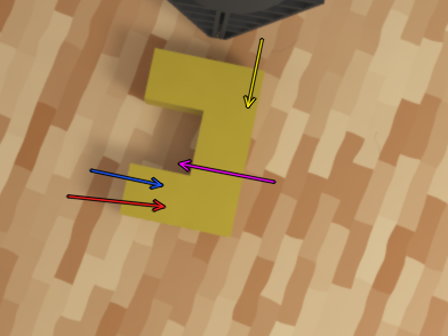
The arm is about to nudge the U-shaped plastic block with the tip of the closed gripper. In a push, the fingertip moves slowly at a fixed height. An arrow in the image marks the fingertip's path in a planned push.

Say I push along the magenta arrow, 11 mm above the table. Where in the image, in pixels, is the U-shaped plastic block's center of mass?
(198, 145)

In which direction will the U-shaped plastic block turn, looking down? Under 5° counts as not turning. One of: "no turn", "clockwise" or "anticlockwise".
clockwise
